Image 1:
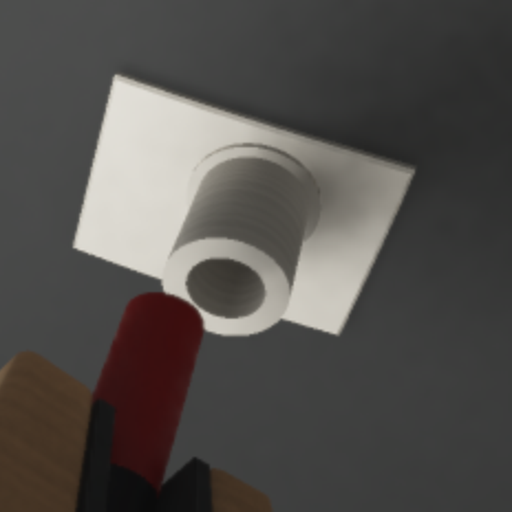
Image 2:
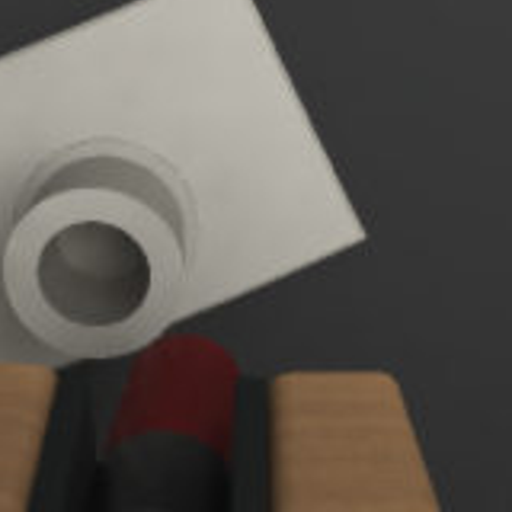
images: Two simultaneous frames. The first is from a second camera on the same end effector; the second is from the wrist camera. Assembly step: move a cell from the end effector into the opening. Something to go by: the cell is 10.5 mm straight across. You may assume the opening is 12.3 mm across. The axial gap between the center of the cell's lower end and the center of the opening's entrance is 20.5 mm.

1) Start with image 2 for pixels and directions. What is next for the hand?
Tilt the cell's tail end 4 degrees right, pivoting on its tip. Shift the cell 10 mm left and 5 mm to the near side. Then push it straight in.
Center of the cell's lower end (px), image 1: x=164, y=319
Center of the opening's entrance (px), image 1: x=225, y=288
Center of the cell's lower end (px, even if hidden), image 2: x=185, y=383
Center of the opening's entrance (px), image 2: x=93, y=274
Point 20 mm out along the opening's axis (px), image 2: x=80, y=323
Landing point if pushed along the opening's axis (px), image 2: x=184, y=326
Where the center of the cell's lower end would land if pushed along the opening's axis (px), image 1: x=200, y=231
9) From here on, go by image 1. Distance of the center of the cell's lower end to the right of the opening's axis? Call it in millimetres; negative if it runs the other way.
-6
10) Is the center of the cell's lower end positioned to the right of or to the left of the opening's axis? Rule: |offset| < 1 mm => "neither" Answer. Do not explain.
Left
